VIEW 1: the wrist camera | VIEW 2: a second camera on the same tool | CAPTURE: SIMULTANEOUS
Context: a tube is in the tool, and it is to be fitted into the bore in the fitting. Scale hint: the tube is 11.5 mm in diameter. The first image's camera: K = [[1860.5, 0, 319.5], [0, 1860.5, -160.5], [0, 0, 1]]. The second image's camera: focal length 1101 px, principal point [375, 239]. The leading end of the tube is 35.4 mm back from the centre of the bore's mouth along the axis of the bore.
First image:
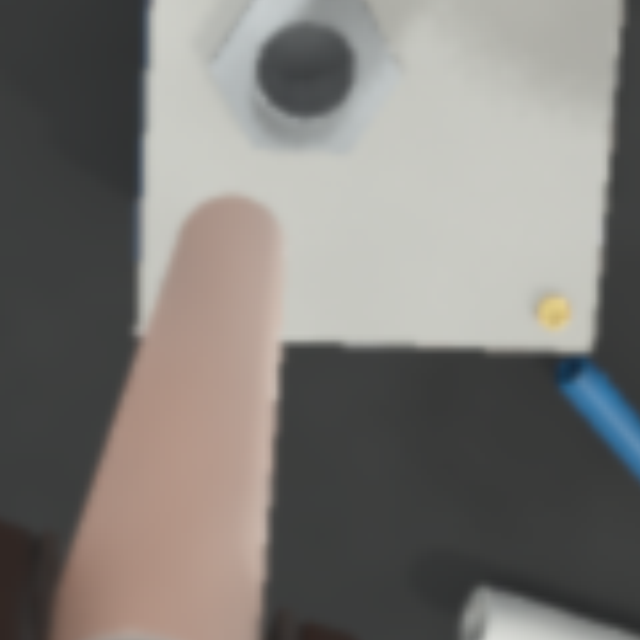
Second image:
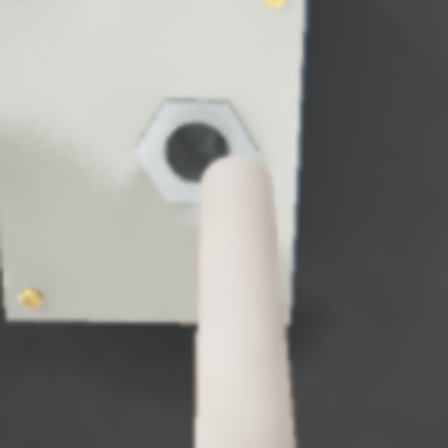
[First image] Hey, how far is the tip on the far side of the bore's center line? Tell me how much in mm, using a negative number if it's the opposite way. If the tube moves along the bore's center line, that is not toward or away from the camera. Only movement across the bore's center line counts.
8.1
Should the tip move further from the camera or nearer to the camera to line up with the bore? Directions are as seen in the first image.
Nearer
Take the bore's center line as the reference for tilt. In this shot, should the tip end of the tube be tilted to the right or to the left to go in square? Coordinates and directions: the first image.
It should be tilted to the left.
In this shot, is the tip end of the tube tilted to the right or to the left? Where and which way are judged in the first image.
It's tilted to the right.
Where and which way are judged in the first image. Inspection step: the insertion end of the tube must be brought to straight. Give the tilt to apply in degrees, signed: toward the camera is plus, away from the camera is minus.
9°
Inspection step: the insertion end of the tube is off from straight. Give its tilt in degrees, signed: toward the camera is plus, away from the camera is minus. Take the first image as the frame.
-9°
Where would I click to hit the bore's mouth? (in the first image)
[305, 71]
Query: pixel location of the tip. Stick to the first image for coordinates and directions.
[231, 250]
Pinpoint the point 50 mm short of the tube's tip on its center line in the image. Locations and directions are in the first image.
[200, 403]
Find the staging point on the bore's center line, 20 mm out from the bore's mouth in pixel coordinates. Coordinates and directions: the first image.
[310, 124]
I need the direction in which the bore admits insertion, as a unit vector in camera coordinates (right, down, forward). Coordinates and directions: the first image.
[-0.03, -0.17, 0.98]
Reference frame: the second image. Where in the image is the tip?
[237, 186]
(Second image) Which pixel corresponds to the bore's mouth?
[197, 153]
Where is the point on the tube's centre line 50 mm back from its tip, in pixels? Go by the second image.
[244, 405]
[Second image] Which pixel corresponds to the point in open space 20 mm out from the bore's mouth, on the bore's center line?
[190, 196]
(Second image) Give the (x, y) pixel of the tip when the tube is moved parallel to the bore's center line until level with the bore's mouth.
[241, 111]
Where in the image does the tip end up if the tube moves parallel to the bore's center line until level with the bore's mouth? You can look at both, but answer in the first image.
[235, 137]
